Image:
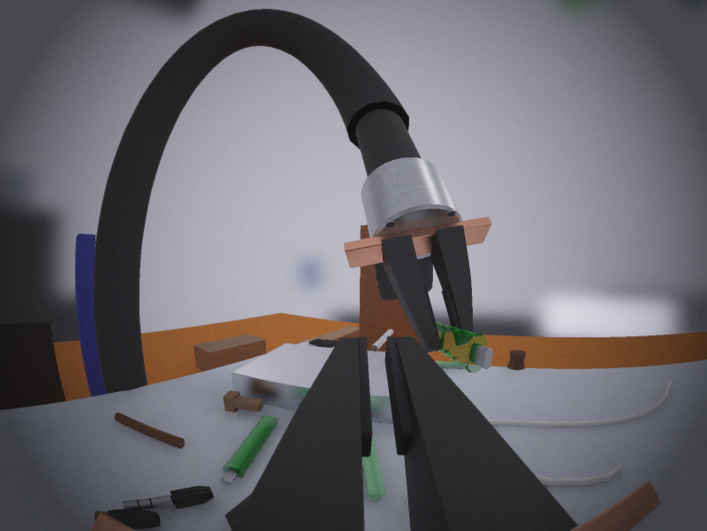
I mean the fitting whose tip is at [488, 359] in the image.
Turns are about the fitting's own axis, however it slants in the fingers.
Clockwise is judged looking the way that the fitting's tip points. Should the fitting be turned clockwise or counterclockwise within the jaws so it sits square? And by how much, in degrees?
19° clockwise

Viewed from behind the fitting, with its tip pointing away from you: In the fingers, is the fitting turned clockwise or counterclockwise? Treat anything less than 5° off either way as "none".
Counterclockwise

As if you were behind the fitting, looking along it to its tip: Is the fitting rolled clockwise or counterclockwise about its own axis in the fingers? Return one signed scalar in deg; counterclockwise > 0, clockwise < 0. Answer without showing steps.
19
